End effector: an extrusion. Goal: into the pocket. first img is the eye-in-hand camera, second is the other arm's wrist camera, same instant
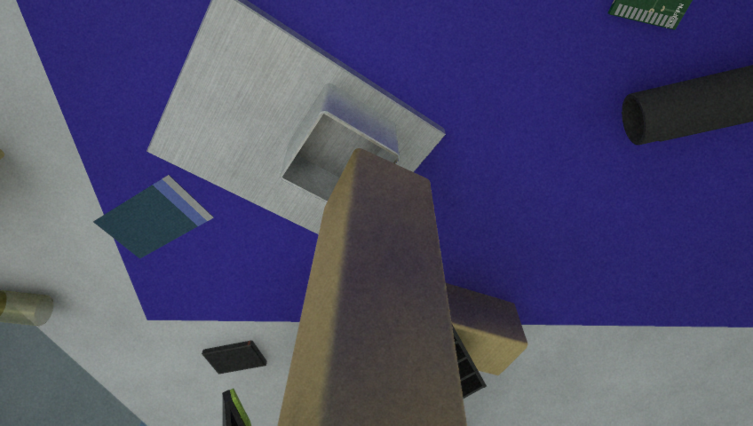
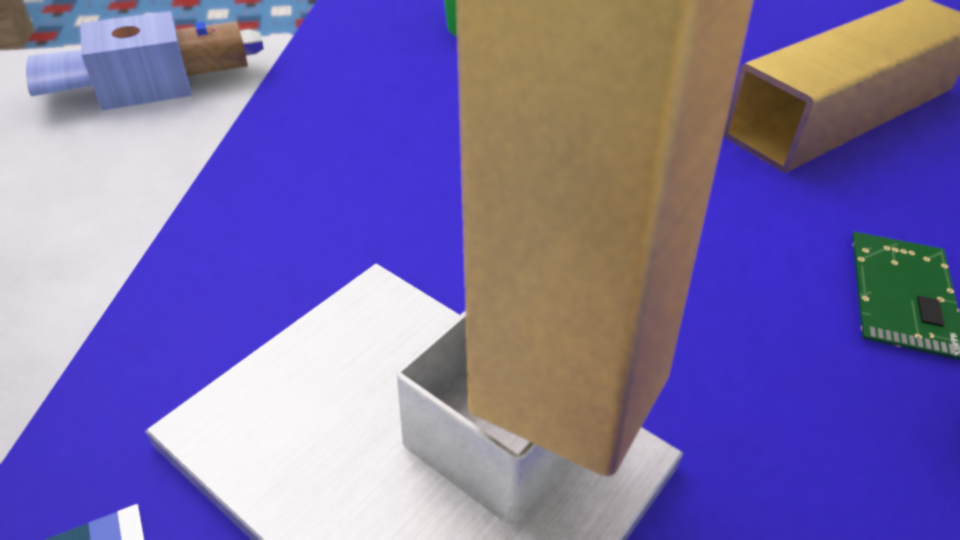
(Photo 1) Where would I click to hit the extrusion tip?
[376, 196]

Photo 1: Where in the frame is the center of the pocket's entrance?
[338, 167]

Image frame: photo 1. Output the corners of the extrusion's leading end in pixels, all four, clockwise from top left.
[356, 146], [432, 180], [393, 240], [322, 211]

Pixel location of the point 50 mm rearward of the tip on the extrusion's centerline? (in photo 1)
[371, 292]

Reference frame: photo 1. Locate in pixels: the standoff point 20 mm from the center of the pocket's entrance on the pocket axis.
[335, 199]

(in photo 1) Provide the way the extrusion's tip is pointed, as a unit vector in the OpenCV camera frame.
[0.02, -0.56, 0.83]

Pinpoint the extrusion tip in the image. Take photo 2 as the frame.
[571, 389]

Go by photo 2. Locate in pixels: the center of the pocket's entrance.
[503, 365]

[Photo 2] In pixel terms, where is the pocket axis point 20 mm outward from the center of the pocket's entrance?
[508, 297]

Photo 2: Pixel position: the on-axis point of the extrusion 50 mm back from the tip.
[594, 165]

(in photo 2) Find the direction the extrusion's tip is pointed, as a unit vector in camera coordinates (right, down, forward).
[0.01, 0.77, 0.64]

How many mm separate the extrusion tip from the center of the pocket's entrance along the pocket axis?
5 mm

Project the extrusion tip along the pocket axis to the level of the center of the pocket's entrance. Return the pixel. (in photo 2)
[568, 406]

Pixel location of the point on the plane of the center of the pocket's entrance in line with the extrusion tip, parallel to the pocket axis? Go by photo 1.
[375, 188]

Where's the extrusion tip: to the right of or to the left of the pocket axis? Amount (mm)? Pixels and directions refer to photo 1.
Right, 14 mm

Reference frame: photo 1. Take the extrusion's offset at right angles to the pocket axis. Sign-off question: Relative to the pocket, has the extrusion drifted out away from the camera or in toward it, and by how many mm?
Out away from the camera, 8 mm

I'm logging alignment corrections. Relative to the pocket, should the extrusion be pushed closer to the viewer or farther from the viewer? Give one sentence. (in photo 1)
It should be pushed closer to the viewer.

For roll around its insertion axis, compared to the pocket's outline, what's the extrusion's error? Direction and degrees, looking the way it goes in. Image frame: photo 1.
Counterclockwise 8°

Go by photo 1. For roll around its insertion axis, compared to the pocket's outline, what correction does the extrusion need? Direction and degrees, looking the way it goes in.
Clockwise 8°

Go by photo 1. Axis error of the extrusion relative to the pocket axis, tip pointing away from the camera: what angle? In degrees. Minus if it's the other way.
+4

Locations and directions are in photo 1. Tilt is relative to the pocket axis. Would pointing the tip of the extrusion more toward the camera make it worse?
No

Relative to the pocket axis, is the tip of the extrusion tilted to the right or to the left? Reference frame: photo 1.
Right

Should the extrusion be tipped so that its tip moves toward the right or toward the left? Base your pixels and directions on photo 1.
Its tip should move toward the left.

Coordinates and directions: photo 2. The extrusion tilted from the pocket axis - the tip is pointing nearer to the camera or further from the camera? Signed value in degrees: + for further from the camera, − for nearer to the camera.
-4

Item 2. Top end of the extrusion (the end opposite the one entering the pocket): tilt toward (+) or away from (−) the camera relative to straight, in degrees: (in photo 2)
-4°
